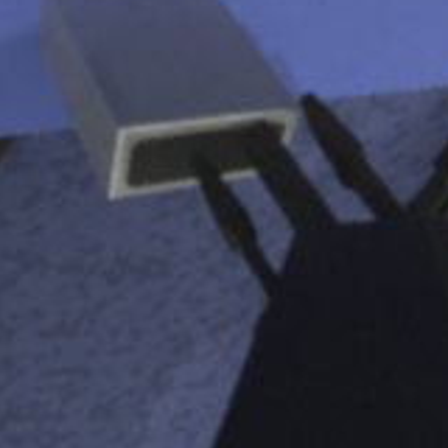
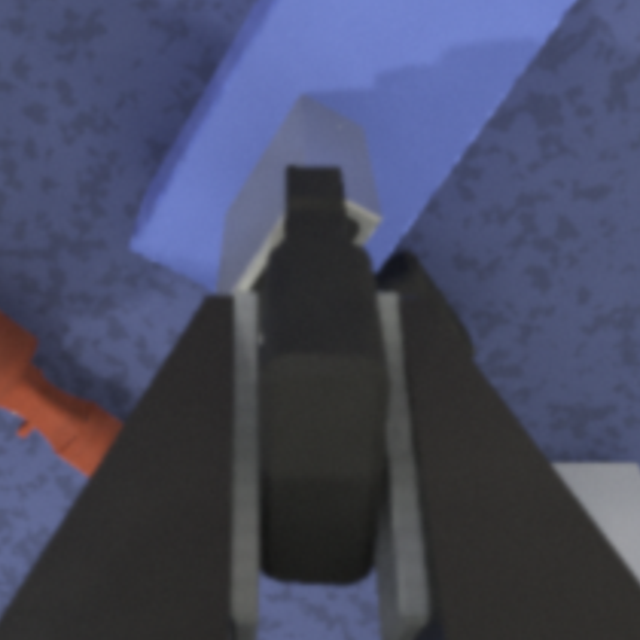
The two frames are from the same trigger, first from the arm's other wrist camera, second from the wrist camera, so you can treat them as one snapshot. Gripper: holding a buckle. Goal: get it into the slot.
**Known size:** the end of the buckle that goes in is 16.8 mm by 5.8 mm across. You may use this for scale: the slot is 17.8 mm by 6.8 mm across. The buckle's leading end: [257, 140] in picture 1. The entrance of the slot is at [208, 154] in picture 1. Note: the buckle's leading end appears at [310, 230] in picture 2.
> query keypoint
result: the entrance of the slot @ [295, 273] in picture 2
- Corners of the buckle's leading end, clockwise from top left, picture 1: [187, 157], [312, 90], [322, 124], [202, 189]
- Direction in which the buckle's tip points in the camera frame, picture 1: [-0.46, -0.63, 0.62]
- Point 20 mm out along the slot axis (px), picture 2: [298, 385]
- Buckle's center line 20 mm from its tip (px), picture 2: [314, 336]
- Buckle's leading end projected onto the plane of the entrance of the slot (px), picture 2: [310, 229]
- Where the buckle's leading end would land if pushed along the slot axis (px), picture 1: [256, 138]
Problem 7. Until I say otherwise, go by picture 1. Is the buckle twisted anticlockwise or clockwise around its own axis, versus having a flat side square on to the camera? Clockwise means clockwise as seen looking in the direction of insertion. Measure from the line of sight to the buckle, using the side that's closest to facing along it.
Clockwise
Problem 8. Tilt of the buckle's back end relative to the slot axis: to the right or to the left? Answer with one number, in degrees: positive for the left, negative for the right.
0
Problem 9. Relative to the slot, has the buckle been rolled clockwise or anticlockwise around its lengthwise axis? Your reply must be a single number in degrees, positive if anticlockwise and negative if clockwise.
29
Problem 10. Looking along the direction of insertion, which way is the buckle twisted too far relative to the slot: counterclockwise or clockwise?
counterclockwise
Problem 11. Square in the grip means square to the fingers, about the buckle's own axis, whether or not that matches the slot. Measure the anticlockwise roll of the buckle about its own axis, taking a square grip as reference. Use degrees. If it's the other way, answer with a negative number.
0
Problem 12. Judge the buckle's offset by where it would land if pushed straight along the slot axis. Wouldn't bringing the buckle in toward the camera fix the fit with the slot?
Yes
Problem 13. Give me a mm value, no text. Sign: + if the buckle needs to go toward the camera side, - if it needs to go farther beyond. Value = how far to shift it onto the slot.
2
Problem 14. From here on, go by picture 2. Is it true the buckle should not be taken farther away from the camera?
No
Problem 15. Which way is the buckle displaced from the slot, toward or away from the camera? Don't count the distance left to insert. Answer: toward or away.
toward
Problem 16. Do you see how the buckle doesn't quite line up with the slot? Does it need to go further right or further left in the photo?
It needs to go further left.
